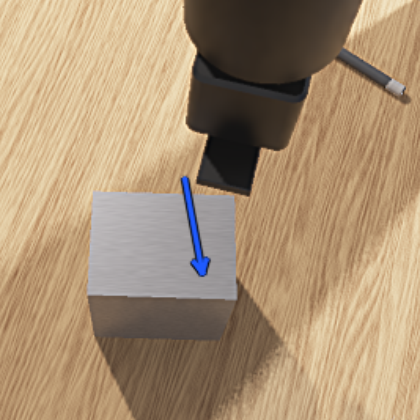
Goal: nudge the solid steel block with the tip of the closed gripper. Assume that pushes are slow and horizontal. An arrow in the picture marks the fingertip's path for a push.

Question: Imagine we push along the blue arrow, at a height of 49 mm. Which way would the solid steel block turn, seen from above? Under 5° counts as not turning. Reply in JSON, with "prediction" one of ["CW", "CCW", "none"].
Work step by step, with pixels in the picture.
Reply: The push goes from [184, 179] to [202, 273].
In the picture, it goes mostly down.
The center of mass is at [160, 270].
The push's line passes right of the center of mass.
Pushing down, right of the center of mass, turns it clockwise.
Answer: {"prediction": "CW"}
